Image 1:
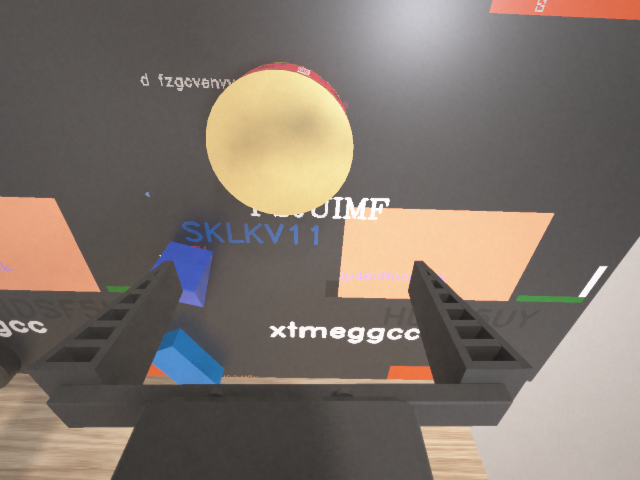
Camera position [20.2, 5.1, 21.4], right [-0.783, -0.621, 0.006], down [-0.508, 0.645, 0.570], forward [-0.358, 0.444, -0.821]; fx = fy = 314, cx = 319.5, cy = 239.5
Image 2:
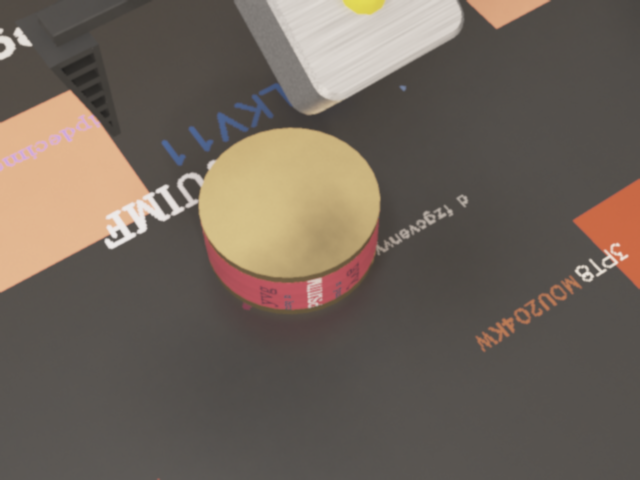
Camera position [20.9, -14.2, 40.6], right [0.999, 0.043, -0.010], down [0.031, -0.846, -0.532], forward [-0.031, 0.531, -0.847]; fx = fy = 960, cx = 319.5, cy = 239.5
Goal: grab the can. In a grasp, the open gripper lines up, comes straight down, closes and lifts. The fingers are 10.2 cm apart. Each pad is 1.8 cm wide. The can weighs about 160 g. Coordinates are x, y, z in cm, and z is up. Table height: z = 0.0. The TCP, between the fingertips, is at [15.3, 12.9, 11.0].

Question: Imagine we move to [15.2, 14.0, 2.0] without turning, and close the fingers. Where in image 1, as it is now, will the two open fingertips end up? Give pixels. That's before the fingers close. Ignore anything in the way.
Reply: [220, 199] and [367, 200]

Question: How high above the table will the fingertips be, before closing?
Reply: 2.0 cm

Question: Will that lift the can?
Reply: No.
